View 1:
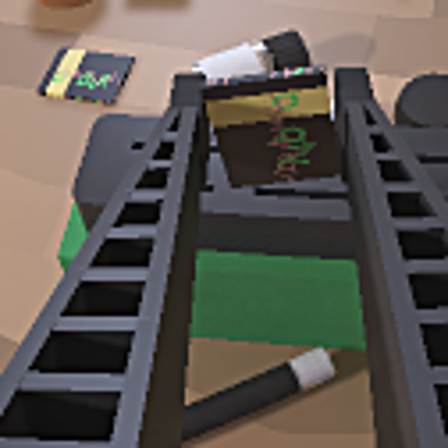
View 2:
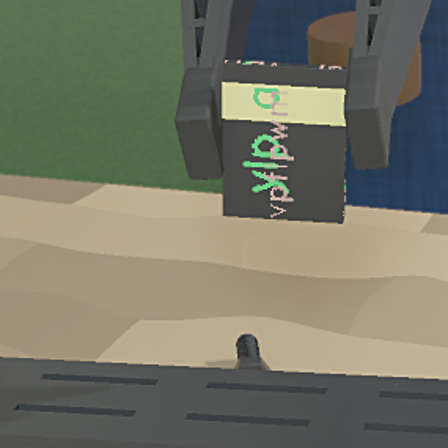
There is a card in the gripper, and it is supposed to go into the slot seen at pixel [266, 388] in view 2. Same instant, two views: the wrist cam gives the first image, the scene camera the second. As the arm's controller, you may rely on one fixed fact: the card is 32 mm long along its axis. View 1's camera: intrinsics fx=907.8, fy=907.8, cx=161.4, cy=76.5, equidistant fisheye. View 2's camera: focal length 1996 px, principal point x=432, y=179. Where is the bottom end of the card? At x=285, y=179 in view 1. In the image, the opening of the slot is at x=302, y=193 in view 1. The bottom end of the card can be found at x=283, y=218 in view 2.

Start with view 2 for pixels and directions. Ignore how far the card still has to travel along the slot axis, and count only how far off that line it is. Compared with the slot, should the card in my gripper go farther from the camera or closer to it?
It should go closer to the camera.
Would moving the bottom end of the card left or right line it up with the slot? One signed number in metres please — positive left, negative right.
+0.006
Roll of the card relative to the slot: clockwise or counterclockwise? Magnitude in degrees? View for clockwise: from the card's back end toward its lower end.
counterclockwise, 8.0°
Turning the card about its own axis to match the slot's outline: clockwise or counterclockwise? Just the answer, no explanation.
clockwise
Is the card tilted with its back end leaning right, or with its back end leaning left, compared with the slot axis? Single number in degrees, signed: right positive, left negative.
+5.1
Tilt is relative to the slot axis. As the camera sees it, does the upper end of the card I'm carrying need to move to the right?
No
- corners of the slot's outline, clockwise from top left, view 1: x=254, y=187, x=350, y=192, x=350, y=200, x=253, y=195
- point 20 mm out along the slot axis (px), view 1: x=299, y=142
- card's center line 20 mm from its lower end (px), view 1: x=271, y=118
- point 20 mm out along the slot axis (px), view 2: x=258, y=294
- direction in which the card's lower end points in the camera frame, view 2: [-0.04, 0.93, 0.38]
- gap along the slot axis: 0.029 m
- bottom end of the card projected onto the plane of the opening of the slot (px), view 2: x=294, y=348
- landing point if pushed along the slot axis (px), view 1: x=291, y=251
